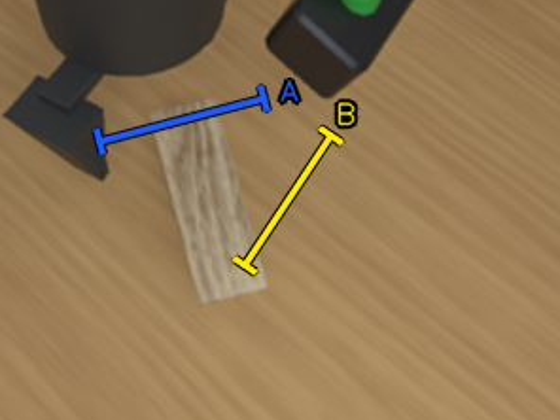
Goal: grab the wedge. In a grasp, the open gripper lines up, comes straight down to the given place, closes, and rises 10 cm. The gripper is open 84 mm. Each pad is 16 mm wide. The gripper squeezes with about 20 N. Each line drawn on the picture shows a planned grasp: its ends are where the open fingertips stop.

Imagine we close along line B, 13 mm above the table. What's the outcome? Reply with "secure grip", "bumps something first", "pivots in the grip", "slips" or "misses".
misses
